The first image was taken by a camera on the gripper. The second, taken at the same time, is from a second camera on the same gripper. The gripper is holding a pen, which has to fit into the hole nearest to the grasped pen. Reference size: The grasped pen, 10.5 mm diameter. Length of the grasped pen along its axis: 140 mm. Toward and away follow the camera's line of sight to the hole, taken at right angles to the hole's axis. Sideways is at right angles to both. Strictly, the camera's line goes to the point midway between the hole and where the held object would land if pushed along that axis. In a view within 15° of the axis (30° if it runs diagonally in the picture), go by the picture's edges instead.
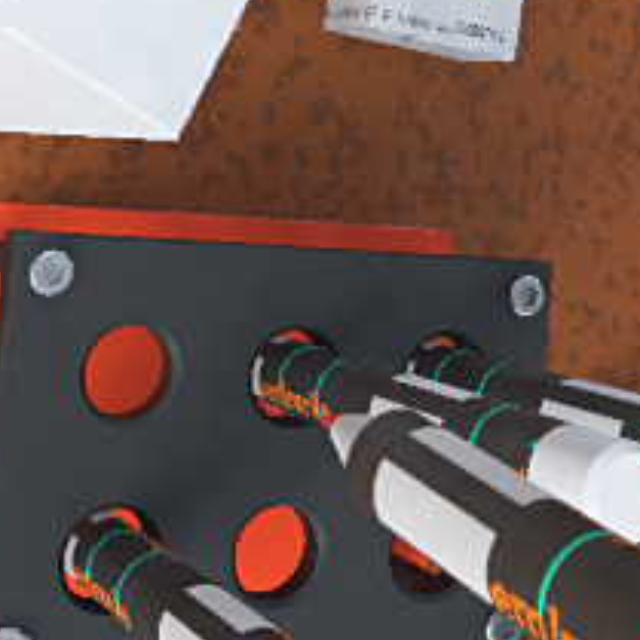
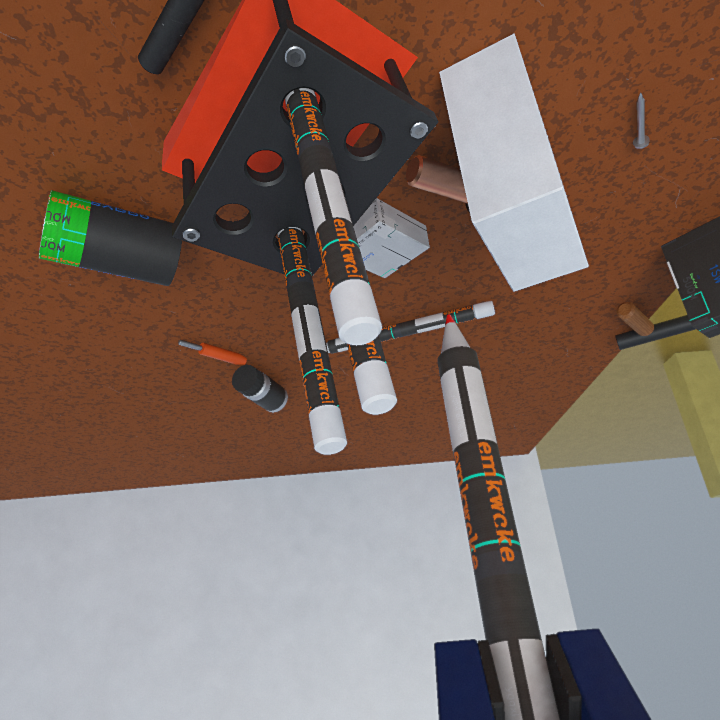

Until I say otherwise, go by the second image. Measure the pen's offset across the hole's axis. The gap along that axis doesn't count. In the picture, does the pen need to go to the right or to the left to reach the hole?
It needs to go to the left.
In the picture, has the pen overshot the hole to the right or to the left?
It has overshot to the right.
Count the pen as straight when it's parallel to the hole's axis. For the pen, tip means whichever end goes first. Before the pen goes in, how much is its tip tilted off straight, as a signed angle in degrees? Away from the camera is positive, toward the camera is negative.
+4°
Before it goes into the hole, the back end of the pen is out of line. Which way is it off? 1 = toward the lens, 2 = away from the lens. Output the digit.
1
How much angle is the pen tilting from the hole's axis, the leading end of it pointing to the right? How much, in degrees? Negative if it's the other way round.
7
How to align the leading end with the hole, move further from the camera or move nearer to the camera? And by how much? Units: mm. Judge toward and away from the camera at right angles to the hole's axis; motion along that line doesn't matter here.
nearer, 2.3 mm
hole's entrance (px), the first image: x=131, y=373
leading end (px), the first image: x=329, y=419
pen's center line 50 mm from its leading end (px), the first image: x=593, y=597
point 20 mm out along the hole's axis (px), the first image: x=173, y=391
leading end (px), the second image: x=448, y=315
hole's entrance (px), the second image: x=364, y=142
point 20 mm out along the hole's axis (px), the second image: x=376, y=177
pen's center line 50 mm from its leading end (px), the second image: x=482, y=482
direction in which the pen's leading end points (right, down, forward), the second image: [-0.06, -0.80, 0.59]
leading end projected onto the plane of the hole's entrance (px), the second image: x=382, y=140
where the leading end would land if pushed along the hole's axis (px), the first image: x=111, y=334
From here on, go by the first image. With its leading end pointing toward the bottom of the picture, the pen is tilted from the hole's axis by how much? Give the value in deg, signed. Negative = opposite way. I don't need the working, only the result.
-6
